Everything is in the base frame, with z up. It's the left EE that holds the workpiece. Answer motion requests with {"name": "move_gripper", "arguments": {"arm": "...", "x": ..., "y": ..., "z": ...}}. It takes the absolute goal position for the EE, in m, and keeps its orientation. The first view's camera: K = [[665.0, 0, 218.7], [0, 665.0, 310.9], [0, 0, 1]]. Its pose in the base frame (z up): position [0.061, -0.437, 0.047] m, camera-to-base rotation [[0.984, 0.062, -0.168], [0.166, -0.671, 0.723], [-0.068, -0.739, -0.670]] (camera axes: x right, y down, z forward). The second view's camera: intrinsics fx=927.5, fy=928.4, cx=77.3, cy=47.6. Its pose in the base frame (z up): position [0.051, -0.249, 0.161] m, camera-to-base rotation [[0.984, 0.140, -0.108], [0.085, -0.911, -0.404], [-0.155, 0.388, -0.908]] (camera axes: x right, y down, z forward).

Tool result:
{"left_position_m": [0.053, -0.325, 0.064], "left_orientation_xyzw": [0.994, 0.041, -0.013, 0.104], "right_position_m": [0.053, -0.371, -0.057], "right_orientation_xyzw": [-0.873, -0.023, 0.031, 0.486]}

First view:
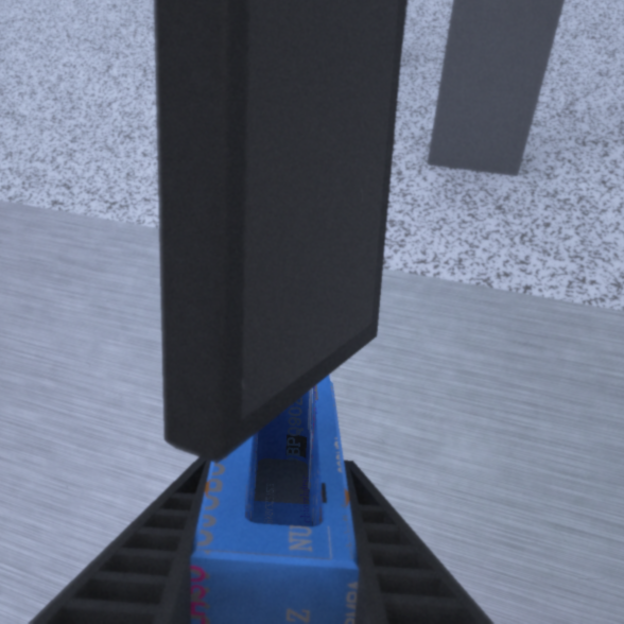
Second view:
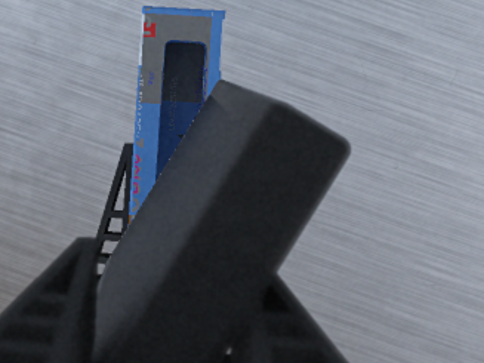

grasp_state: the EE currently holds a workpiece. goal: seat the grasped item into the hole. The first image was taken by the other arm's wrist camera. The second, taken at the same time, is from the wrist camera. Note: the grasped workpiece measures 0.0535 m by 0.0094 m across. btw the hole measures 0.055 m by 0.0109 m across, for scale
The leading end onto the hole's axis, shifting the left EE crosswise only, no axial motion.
{"name": "move_gripper", "arguments": {"arm": "left", "x": 0.052, "y": -0.319, "z": 0.061}}
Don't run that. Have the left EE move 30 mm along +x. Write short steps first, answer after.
Now at [0.053, -0.325, 0.064]
Move by [0.030, 0.000, 0.000]
x: 0.053 + 0.030 = 0.083
y: -0.325 + 0.000 = -0.325
z: 0.064 + 0.000 = 0.064
Final answer: {"name": "move_gripper", "arguments": {"arm": "left", "x": 0.083, "y": -0.325, "z": 0.064}}
